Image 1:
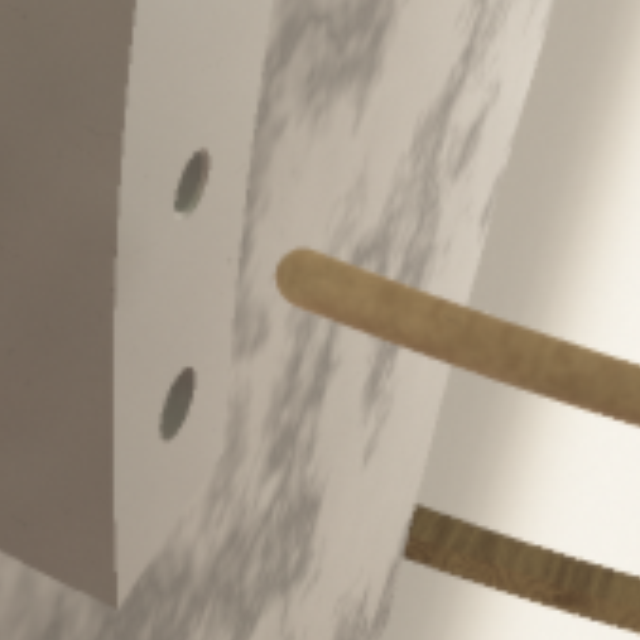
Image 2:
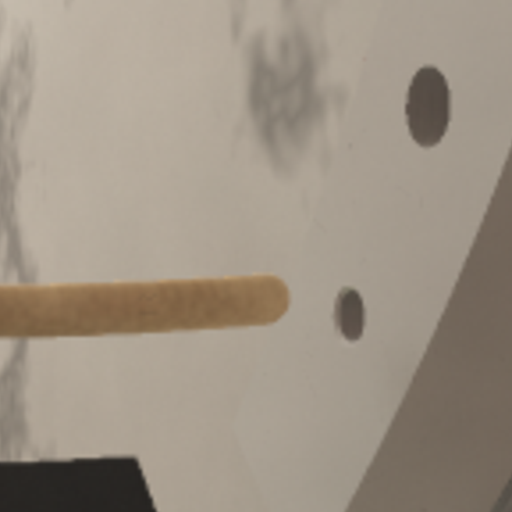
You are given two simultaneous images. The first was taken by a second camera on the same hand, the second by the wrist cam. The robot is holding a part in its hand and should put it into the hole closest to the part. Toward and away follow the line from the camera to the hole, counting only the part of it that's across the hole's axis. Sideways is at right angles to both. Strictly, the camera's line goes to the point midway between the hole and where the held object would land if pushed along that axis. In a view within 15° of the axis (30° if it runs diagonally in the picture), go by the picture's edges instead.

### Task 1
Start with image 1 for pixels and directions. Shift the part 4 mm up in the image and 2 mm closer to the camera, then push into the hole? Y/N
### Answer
Yes. It's already straight, so go ahead.
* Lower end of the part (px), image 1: [278, 267]
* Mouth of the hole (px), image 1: [192, 184]
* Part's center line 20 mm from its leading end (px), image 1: [489, 346]
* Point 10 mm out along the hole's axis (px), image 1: [291, 224]
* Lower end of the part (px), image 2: [287, 297]
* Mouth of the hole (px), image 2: [348, 316]
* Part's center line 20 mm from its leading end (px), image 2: [107, 308]
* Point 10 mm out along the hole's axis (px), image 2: [267, 324]
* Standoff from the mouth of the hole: 10 mm
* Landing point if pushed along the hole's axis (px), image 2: [364, 290]
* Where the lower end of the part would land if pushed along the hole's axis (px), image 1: [184, 228]
